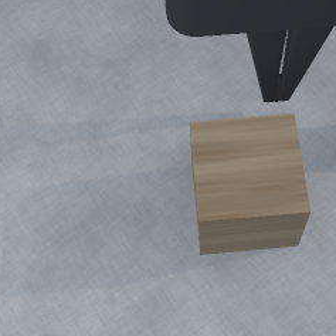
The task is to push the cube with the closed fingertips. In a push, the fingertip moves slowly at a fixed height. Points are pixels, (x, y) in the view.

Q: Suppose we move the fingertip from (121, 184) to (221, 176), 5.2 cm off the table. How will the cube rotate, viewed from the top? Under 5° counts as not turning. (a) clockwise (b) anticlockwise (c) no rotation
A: c
